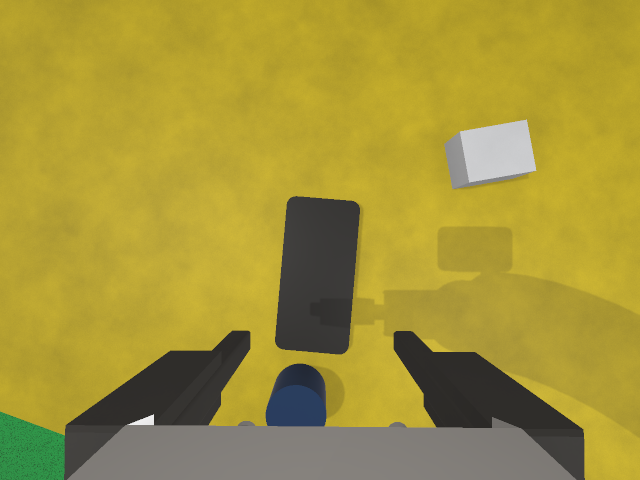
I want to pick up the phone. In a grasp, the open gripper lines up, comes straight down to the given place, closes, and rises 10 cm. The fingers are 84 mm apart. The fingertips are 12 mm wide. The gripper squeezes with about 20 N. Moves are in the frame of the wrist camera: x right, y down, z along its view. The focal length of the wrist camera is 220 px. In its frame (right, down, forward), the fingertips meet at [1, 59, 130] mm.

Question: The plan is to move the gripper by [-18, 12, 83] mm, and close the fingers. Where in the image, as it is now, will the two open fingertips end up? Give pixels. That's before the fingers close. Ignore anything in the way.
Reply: [259, 314] and [346, 314]

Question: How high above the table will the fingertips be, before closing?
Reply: 3 mm

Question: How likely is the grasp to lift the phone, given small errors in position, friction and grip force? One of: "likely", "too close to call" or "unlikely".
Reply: unlikely

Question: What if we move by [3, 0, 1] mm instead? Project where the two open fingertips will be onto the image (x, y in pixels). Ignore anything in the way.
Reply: [256, 340] and [398, 340]

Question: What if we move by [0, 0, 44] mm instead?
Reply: [268, 315] and [374, 315]
